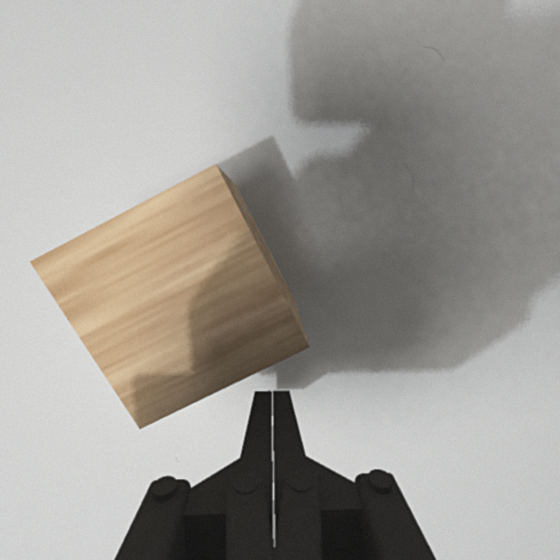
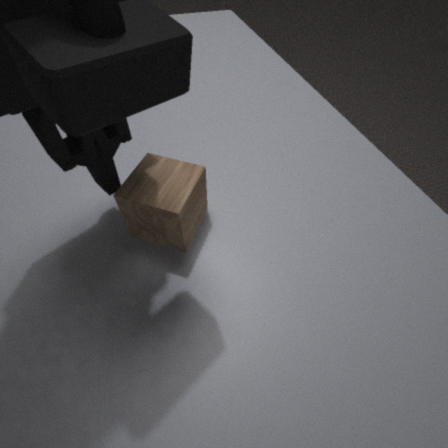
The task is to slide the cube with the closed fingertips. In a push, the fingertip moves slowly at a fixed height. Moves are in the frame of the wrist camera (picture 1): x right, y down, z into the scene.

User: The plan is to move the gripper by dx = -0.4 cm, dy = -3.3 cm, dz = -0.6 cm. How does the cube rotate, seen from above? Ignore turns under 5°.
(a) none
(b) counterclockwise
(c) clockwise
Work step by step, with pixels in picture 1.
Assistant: The push goes from (272, 421) to (257, 316).
In picture 1, it goes mostly up.
The center of mass is at (197, 286).
The push's line passes right of the center of mass.
Pushing up, right of the center of mass, turns it counterclockwise.
Answer: b
